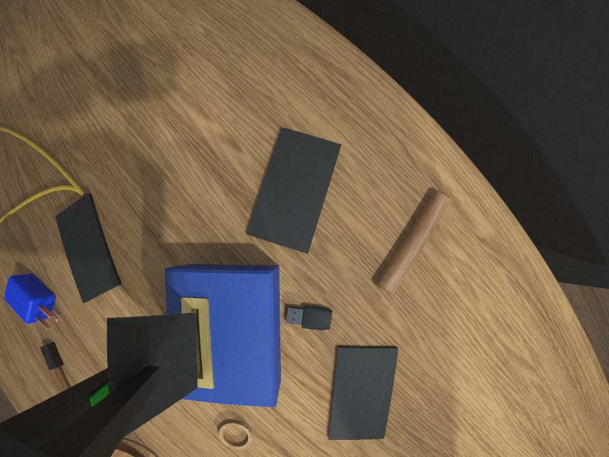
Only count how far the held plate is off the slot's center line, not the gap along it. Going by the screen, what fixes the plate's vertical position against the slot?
Bring it higher

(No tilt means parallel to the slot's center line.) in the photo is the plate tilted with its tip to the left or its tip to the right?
right

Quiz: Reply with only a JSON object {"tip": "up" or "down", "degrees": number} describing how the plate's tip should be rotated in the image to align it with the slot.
{"tip": "up", "degrees": 10}
